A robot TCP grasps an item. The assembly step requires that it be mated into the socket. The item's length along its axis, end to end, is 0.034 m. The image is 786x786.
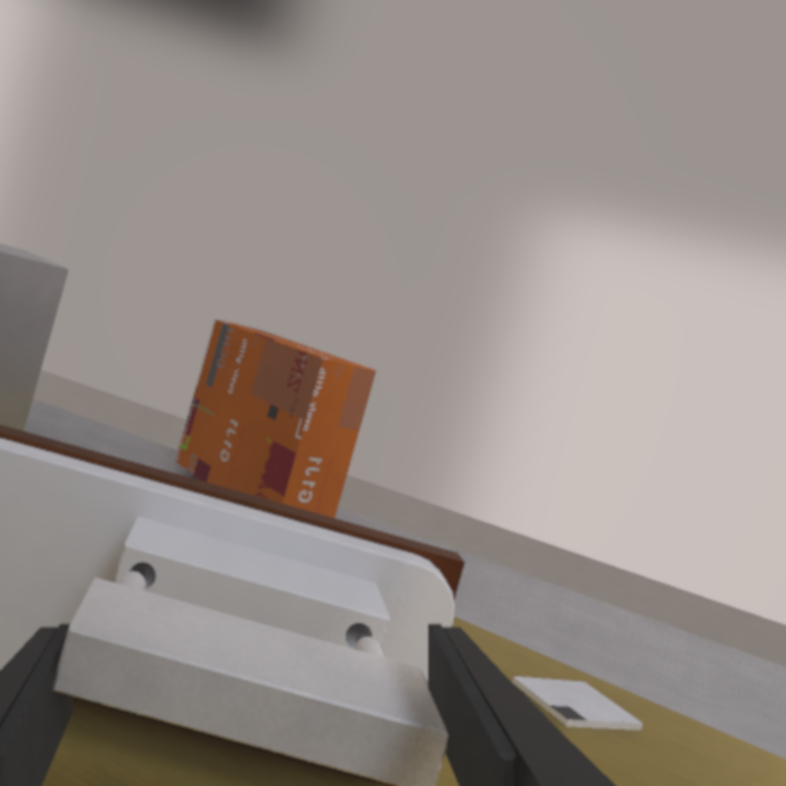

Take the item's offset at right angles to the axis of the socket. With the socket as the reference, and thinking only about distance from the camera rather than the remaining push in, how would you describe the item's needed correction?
Further from the camera
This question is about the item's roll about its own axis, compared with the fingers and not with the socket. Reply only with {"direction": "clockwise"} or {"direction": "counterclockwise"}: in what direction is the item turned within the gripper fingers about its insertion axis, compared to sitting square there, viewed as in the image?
{"direction": "clockwise"}
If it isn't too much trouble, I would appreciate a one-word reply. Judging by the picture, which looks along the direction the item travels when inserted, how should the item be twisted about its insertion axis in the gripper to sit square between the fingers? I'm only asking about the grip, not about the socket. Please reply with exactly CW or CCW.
CCW
